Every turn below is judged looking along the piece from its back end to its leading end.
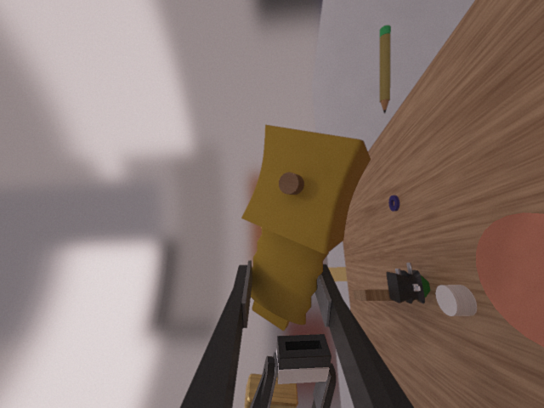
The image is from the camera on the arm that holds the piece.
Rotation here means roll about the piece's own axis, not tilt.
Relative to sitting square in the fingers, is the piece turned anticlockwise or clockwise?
clockwise

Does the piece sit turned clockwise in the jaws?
yes

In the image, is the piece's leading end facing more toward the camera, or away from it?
away
